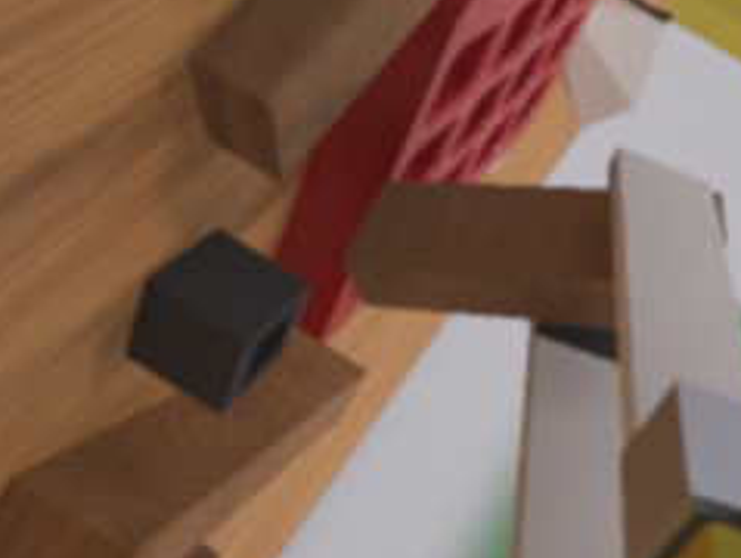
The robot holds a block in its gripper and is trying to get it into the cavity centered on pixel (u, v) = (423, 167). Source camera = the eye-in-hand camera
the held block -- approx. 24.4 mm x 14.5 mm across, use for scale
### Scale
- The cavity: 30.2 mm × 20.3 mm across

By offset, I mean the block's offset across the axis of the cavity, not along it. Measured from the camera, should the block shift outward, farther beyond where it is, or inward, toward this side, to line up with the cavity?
Outward
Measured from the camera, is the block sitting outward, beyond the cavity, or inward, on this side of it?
Inward
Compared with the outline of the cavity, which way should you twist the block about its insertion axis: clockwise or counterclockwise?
Twist it clockwise.
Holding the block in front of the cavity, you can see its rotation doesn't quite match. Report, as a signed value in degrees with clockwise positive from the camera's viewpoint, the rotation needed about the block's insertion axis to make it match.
+20 degrees
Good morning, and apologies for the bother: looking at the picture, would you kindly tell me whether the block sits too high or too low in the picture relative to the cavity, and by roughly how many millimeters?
Too low, by 19 mm
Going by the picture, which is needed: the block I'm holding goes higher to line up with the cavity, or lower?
higher
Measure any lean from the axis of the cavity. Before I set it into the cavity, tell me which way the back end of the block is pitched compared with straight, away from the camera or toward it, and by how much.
Toward the camera by 20°
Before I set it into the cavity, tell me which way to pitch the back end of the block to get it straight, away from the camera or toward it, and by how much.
Away from the camera by 20°
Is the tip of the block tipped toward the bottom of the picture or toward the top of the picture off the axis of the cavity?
down
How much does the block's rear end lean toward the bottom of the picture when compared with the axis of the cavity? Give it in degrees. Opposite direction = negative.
-25
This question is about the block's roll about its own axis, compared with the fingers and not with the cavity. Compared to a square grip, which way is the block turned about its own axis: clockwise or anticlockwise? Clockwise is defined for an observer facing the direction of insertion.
anticlockwise
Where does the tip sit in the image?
(378,242)
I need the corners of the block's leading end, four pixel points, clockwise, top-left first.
(389,175), (410,223), (367,310), (341,263)
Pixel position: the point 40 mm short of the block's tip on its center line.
(562,253)
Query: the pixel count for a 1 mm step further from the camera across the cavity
0.8
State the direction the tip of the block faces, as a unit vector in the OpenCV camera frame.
[-0.95, -0.04, 0.29]
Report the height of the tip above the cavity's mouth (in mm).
6 mm
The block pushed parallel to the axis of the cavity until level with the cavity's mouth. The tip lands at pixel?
(355,227)
